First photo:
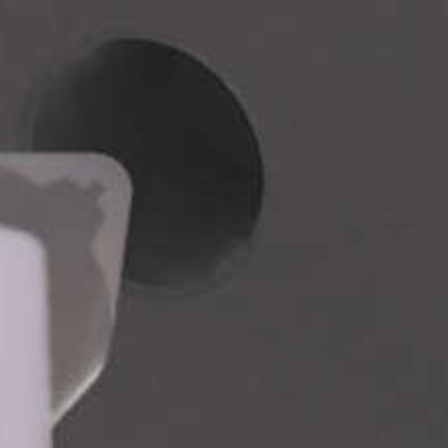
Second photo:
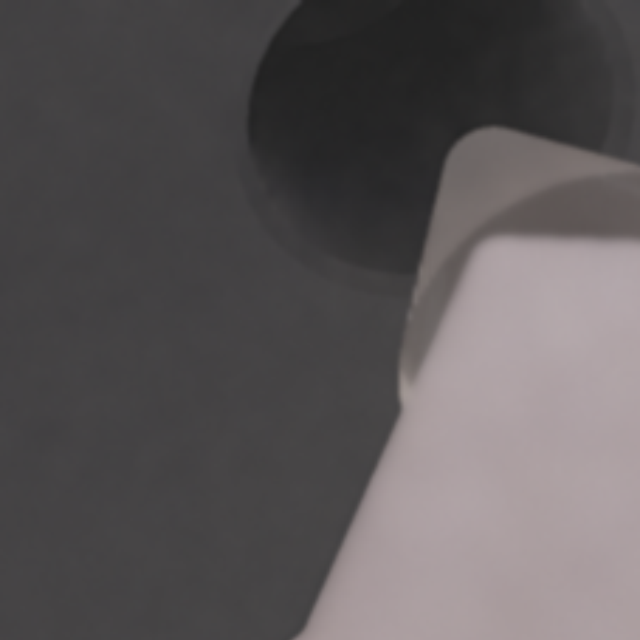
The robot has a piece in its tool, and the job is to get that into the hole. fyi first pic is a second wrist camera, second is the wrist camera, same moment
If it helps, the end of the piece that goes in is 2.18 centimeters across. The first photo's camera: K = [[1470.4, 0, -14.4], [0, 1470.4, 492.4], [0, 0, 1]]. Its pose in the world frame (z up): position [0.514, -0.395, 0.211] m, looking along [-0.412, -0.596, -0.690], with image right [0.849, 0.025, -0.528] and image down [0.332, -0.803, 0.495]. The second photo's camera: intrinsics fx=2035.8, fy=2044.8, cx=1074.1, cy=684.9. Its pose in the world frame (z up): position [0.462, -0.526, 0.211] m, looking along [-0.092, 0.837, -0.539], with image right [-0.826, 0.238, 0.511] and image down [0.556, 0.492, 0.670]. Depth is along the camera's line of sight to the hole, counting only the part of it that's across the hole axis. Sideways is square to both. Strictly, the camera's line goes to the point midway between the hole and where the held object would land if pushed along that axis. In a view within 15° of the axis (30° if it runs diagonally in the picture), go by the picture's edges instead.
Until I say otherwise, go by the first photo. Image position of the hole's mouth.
[138, 172]
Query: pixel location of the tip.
[102, 184]
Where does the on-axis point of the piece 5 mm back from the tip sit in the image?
[74, 209]
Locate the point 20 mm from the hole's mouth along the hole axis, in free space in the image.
[21, 260]
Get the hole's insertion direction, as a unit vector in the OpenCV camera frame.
[0.53, -0.50, 0.69]
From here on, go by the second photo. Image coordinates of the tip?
[490, 169]
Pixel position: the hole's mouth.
[444, 125]
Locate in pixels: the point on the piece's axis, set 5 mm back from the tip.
[517, 213]
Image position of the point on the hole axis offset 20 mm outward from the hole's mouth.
[568, 314]
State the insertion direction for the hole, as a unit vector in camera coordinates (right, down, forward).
[-0.51, -0.67, 0.54]
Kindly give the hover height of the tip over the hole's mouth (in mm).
5.1 mm
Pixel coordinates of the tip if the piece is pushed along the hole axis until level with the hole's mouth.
[460, 124]
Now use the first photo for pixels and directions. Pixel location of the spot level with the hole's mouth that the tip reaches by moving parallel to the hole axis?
[130, 164]
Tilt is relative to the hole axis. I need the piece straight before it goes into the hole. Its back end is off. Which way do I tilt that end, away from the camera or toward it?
Toward the camera.
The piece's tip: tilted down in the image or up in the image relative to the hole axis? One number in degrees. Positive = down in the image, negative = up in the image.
-3
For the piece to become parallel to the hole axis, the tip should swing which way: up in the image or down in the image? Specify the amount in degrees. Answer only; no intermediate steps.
Down, 3°
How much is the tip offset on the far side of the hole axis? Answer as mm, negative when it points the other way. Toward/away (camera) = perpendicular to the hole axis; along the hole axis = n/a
0.2
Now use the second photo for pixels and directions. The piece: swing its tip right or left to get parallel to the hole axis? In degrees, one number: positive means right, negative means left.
-1
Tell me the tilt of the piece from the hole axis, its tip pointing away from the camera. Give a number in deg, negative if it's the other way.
3
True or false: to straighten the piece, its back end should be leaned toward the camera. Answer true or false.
false
